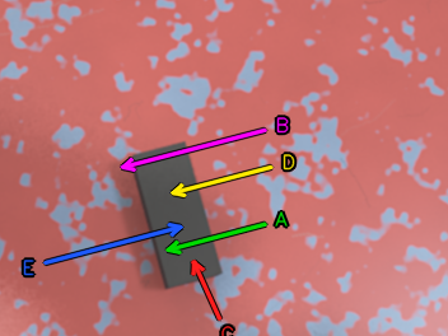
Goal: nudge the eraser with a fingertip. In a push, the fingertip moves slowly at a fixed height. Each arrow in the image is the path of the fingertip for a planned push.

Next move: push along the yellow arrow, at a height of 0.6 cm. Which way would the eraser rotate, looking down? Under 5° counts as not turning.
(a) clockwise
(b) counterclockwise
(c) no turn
b
